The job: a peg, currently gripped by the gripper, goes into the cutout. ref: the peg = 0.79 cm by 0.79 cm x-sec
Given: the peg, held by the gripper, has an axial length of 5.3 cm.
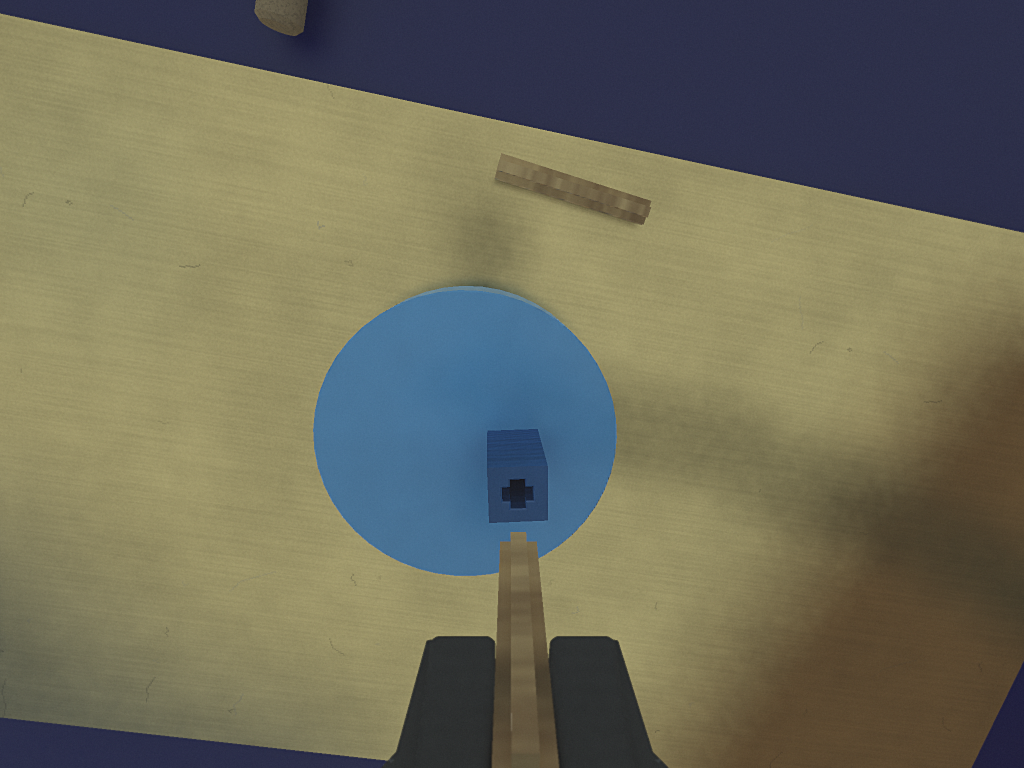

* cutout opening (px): (518, 494)
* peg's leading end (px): (518, 548)
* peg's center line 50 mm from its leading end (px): (524, 759)
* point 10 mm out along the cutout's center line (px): (520, 511)
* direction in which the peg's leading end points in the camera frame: [0.00, -0.21, 0.98]
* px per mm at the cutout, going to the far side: 3.2
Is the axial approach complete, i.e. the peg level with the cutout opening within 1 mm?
no
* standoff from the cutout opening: 35.5 mm
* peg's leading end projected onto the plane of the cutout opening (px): (511, 479)
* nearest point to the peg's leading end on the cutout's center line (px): (526, 567)
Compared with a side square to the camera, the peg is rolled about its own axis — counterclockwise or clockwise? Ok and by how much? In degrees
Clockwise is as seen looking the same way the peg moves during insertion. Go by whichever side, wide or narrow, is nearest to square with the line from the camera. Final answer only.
clockwise, 2 degrees
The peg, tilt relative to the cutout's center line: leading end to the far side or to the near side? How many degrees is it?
far side, 2 degrees
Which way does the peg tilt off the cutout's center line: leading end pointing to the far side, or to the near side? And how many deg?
far side, 2 degrees
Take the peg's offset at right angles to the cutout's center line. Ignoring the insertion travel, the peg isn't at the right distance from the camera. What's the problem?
It's too close to the camera.
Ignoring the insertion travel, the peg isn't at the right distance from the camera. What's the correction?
Move it farther from the camera.
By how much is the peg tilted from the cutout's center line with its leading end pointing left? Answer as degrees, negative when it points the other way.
-2
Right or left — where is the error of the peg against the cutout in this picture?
Left
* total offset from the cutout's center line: 5.0 mm
